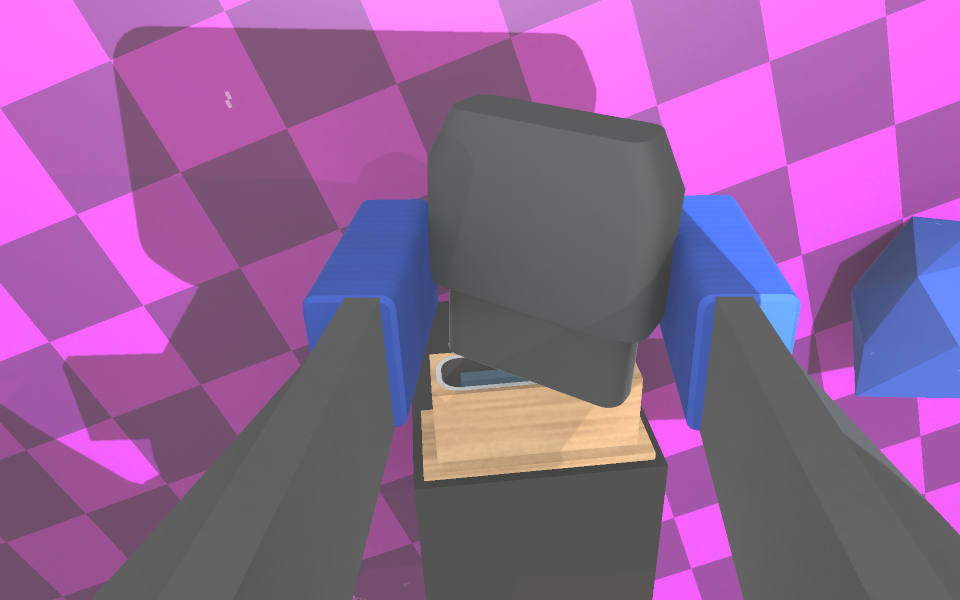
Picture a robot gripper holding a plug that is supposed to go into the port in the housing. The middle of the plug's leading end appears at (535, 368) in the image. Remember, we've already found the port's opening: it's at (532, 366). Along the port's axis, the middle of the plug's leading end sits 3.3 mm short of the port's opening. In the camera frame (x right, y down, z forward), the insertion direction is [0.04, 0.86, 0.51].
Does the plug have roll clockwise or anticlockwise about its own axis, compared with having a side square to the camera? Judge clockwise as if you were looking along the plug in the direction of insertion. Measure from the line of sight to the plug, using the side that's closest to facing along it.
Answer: Clockwise

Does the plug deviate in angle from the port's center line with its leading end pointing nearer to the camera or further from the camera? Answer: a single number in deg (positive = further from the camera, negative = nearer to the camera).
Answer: -1.4

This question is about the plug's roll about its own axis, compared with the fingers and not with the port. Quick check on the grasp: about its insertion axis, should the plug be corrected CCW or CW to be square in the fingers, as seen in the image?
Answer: CCW

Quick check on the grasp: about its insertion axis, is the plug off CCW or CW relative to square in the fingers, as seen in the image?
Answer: CW

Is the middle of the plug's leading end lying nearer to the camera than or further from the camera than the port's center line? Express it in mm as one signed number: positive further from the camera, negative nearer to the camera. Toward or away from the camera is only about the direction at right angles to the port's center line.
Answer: -5

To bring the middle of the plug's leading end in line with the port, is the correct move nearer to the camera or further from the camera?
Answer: Further

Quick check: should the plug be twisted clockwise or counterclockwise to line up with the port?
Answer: counterclockwise

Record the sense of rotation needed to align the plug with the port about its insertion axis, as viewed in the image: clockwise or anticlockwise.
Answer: anticlockwise

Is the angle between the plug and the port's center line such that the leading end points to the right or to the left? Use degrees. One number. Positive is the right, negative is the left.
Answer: -3.5

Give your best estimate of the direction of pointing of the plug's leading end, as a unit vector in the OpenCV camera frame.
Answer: [-0.03, 0.87, 0.49]

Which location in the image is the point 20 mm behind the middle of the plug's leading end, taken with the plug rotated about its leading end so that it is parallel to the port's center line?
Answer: (535, 224)

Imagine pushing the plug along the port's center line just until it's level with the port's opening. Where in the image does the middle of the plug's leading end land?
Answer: (536, 389)
